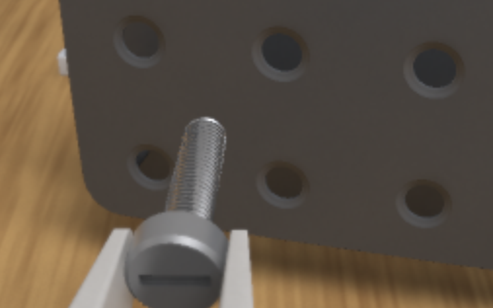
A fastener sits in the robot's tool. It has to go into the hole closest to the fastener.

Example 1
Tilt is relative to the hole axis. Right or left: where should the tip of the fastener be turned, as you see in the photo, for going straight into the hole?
right

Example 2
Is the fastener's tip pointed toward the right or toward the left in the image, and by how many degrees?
Toward the left, 13°
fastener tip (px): (205, 135)
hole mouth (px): (280, 54)
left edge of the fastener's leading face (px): (184, 135)
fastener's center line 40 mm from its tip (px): (176, 274)
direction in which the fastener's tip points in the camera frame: [0.05, -0.55, 0.84]
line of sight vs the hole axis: 28°
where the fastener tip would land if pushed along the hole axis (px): (264, 52)
